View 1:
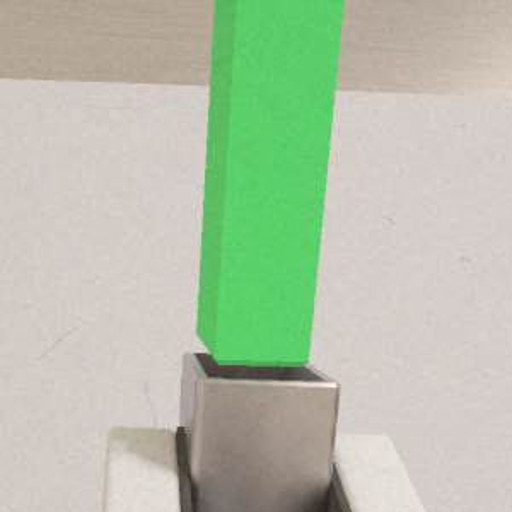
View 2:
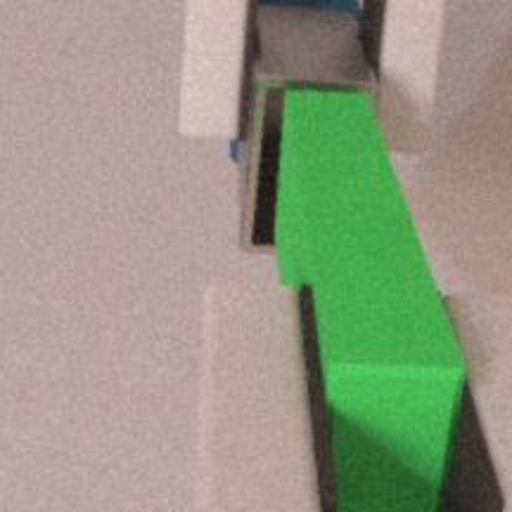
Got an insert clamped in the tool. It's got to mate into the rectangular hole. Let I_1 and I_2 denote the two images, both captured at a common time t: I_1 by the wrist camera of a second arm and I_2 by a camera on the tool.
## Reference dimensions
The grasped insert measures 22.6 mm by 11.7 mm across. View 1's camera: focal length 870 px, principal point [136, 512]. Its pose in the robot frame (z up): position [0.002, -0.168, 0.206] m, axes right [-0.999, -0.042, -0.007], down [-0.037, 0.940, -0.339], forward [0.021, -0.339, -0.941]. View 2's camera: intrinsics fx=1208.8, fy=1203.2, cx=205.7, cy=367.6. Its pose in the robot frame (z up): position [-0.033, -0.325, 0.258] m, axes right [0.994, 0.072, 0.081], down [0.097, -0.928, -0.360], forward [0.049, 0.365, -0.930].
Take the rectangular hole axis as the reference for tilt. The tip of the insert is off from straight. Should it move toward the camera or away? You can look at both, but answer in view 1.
toward
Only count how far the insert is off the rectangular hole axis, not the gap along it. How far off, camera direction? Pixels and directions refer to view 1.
2.4 mm too close to the camera.
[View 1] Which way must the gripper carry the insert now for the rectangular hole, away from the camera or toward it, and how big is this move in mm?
Away from the camera, 2.4 mm.
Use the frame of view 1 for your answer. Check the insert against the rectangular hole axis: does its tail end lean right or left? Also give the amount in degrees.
0°
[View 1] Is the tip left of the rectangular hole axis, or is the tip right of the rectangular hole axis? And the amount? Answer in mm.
left, 1.0 mm
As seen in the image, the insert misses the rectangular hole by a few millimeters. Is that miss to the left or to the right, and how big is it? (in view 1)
To the left, 1.0 mm
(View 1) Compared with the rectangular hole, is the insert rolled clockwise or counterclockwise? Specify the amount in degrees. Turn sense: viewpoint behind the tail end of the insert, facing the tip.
counterclockwise, 2°
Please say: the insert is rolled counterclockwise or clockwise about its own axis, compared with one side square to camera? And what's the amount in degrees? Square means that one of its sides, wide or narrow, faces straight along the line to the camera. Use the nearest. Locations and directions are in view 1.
counterclockwise, 10°
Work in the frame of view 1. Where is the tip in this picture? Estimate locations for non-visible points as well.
[247, 352]
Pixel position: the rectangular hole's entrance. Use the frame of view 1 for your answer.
[253, 366]
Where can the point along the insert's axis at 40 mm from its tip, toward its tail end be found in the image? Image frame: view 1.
[271, 20]
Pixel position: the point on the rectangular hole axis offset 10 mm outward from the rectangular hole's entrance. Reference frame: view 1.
[258, 292]
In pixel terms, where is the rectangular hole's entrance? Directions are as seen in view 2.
[307, 171]
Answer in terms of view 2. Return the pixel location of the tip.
[318, 164]
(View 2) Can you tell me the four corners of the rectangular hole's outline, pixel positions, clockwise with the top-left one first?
[266, 86], [367, 94], [344, 251], [250, 244]
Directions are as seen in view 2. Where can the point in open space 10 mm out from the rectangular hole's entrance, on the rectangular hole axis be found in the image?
[311, 198]
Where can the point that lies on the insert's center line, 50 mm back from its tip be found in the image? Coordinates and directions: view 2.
[349, 314]
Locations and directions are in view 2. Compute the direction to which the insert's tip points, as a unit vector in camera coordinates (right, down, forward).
[0.01, -0.49, 0.87]
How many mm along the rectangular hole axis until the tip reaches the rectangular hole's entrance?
2.1 mm
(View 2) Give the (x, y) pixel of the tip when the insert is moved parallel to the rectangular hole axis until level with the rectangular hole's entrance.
[317, 158]
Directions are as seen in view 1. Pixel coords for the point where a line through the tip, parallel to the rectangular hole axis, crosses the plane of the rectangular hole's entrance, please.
[246, 367]
